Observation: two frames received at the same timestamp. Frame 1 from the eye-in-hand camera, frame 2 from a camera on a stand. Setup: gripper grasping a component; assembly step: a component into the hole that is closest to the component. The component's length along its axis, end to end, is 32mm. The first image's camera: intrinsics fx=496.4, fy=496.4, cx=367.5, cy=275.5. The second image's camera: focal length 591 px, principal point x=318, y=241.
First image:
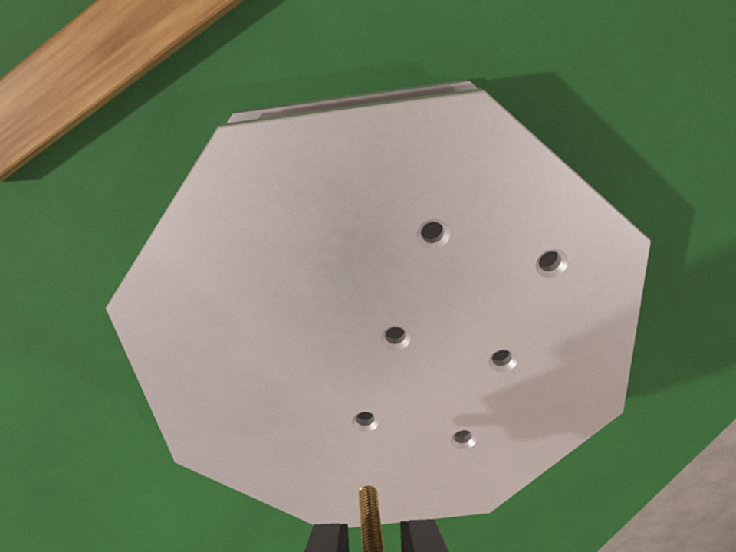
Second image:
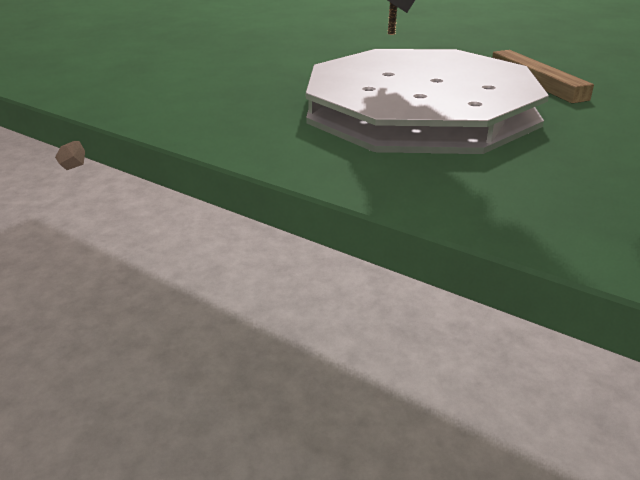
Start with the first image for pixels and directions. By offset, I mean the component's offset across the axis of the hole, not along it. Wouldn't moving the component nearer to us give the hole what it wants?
No
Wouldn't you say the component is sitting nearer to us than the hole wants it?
Yes
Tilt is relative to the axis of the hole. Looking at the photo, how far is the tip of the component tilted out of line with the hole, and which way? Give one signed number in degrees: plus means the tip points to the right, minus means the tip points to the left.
-3.1°
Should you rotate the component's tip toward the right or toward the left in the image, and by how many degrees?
Toward the right, 3.1°
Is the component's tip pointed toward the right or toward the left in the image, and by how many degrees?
Toward the left, 3.1°
